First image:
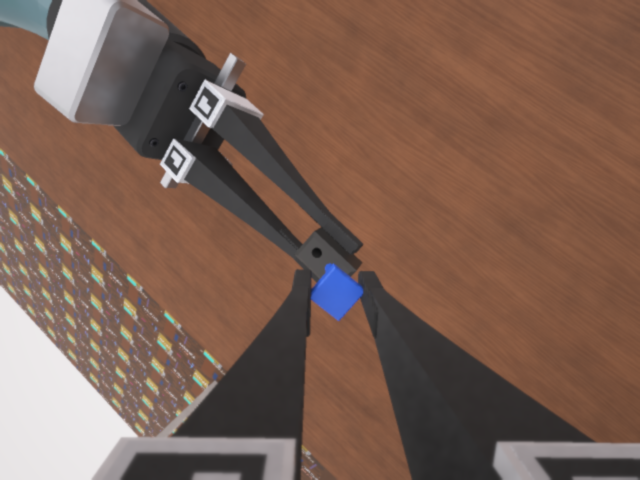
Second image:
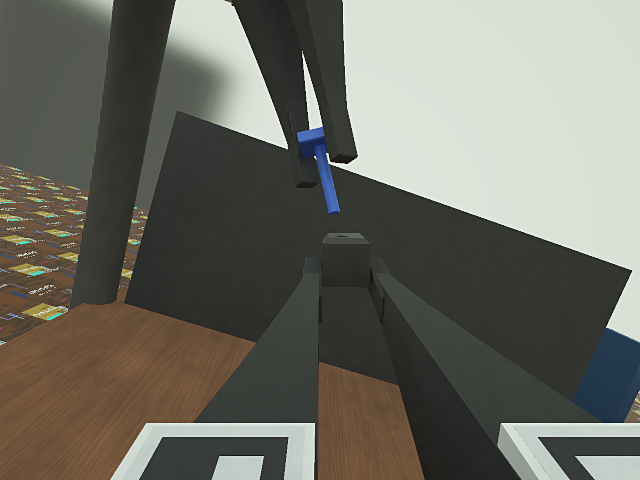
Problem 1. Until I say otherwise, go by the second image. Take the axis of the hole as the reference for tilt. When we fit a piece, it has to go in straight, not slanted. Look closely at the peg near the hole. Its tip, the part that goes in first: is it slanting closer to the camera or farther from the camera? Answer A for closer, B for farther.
A
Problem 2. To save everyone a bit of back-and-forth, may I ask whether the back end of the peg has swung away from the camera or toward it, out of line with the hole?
Away
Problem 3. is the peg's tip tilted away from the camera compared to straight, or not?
no
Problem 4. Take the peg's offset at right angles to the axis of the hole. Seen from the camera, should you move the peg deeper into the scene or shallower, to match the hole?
Shallower
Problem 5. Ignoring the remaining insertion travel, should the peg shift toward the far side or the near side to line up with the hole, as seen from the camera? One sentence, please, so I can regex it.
It should shift toward the near side.
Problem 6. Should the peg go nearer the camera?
Yes
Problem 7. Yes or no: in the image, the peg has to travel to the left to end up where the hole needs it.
No
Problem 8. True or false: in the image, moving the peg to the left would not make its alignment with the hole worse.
False
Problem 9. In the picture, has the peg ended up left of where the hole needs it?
Yes
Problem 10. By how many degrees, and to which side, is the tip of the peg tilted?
13° to the right
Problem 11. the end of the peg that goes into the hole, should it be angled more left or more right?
left
